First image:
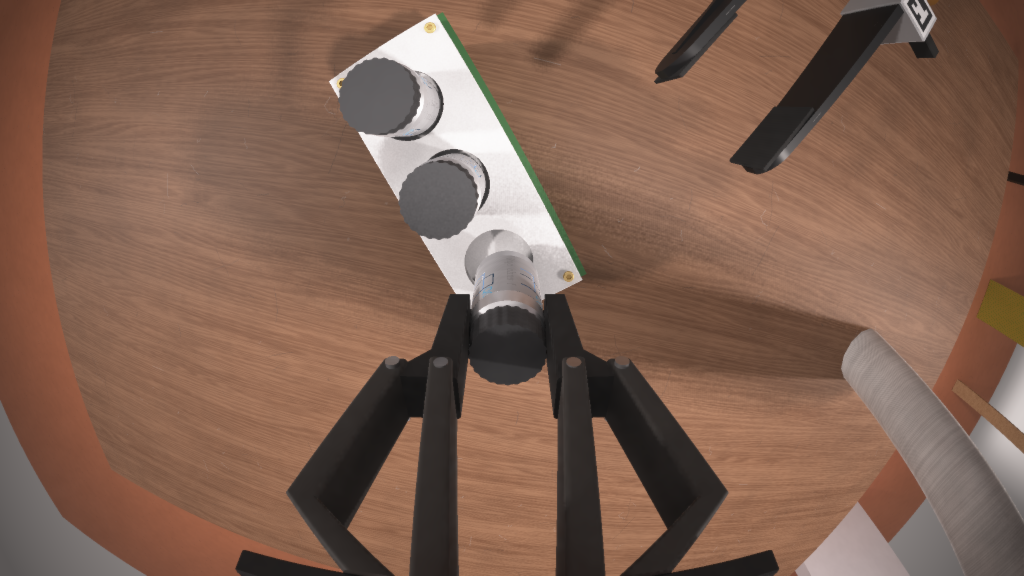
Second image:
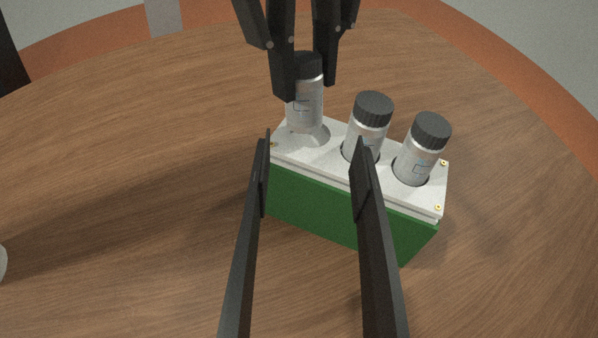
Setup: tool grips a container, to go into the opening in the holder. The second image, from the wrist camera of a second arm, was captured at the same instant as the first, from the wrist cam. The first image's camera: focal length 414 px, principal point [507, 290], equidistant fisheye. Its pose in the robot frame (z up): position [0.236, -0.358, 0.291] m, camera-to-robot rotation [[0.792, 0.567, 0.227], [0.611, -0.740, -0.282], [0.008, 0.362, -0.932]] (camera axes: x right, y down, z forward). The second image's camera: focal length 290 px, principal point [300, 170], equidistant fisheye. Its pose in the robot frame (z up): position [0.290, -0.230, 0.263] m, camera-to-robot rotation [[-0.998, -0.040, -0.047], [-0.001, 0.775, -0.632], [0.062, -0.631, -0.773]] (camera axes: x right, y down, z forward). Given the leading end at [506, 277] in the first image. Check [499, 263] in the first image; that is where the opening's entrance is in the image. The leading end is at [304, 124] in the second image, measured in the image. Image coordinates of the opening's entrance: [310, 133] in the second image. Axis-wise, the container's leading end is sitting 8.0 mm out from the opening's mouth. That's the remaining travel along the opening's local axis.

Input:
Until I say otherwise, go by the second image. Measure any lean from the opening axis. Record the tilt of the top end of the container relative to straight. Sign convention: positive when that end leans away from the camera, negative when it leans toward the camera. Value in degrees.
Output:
7°
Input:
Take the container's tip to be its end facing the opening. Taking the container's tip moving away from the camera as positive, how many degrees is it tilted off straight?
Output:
-7°
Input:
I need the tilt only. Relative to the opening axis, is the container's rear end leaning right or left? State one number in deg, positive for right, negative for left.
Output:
-6
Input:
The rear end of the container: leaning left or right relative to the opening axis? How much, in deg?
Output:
6° left
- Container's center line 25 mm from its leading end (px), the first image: [507, 304]
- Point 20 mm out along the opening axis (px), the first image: [498, 276]
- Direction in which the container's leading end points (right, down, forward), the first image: [-0.01, -0.50, 0.86]
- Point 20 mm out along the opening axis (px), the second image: [312, 114]
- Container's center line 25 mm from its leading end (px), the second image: [303, 98]
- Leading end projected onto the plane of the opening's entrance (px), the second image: [303, 131]
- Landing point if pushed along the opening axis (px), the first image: [506, 271]
